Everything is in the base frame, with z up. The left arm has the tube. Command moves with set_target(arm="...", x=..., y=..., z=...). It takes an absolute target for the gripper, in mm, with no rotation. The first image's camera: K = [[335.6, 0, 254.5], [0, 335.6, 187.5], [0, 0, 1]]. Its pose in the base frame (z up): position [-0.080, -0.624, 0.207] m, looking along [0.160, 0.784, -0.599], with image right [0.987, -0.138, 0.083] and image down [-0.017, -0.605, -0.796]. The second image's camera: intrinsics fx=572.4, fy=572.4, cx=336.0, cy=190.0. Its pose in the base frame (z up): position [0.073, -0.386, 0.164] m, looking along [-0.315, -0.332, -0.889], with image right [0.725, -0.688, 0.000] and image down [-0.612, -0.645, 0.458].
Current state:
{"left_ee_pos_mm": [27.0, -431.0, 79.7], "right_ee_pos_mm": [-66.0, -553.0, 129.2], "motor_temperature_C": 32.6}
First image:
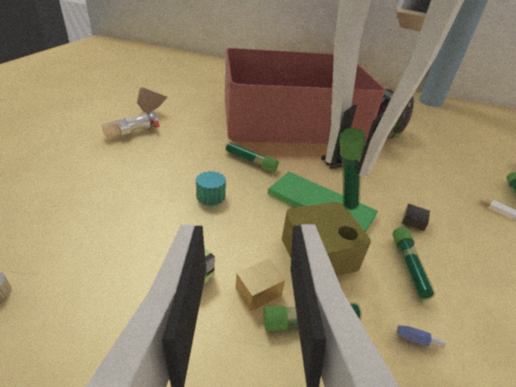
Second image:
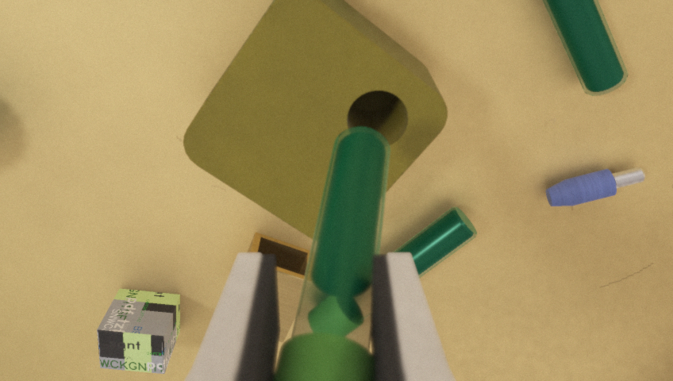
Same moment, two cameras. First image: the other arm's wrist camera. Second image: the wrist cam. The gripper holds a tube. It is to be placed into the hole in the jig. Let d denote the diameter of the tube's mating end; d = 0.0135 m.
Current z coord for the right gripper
129.2 mm
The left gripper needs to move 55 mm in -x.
set_target(arm="left", x=-28.0, y=-431.0, z=79.7)
